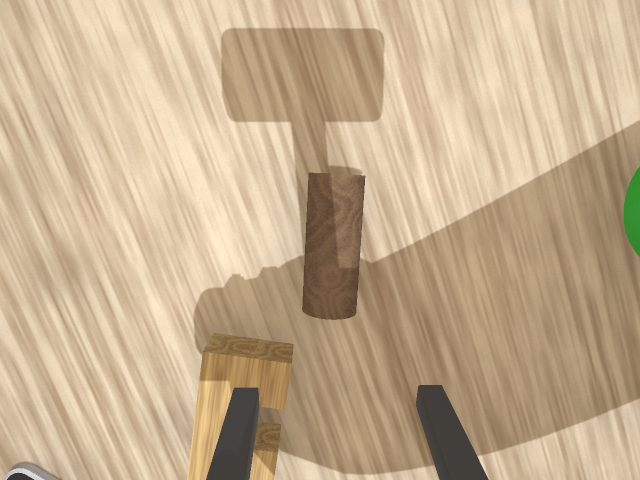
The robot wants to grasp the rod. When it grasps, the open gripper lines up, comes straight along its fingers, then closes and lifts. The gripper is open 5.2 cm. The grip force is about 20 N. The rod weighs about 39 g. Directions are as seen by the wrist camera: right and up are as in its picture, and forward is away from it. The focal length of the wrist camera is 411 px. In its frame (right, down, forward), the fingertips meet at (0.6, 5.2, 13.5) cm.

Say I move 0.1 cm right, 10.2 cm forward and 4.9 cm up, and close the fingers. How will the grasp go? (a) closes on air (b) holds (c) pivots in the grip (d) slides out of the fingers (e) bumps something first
b

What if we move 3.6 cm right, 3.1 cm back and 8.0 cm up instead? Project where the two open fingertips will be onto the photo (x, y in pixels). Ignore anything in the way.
(383, 126) and (586, 127)

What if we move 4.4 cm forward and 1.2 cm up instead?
(274, 330) and (393, 329)

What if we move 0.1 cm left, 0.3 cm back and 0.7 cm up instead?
(253, 378) and (414, 376)

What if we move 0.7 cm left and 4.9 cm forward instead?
(260, 356) and (376, 354)

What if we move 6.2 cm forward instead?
(278, 347) and (386, 346)

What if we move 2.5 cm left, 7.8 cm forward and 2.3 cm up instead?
(233, 294) and (334, 294)
